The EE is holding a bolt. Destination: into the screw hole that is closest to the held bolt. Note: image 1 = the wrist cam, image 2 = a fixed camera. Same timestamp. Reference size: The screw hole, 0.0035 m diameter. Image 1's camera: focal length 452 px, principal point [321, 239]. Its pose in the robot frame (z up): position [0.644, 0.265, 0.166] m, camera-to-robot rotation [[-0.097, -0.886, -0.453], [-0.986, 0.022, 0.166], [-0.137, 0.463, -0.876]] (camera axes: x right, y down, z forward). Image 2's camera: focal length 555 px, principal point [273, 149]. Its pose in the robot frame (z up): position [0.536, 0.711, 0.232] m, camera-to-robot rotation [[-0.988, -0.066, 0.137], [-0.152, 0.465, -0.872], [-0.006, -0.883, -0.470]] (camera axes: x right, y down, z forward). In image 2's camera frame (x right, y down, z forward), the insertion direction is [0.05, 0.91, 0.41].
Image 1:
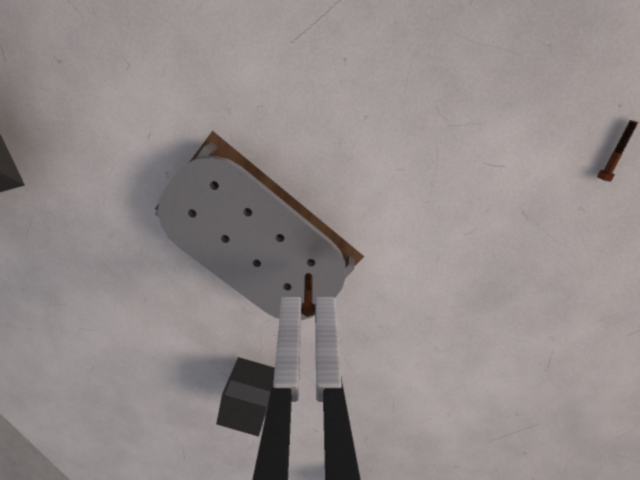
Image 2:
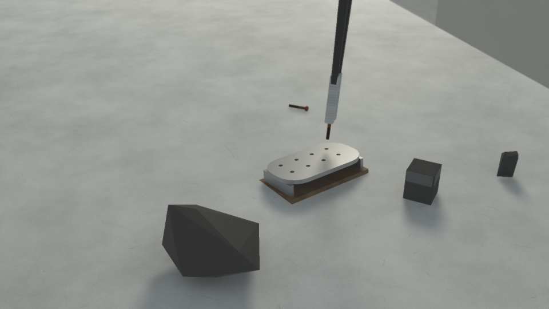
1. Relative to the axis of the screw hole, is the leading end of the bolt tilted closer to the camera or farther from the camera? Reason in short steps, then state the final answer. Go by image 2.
Leading end at [327, 139]
10 mm back along its center line: [328, 127]
If it were straight, that would be at [327, 128]
The difference has a component of 0.4 px farther from the camera
At about 0.46 px/mm, that's 0.4 / 0.46 = 0.9 mm
Its back end leans asin(0.9 / 10) = 5° that way, so its leading end points closer to the camera
=> closer
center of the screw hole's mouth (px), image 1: [311, 262]
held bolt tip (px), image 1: [308, 276]
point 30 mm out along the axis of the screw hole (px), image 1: [301, 303]
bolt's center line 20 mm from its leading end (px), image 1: [308, 310]
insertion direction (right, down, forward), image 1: [0.08, -0.41, 0.91]
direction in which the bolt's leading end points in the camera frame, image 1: [-0.02, -0.51, 0.86]
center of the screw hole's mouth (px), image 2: [326, 148]
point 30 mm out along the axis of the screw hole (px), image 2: [325, 115]
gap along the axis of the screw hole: 8.9 mm
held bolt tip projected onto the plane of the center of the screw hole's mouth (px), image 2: [327, 149]
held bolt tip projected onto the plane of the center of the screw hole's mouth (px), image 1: [310, 265]
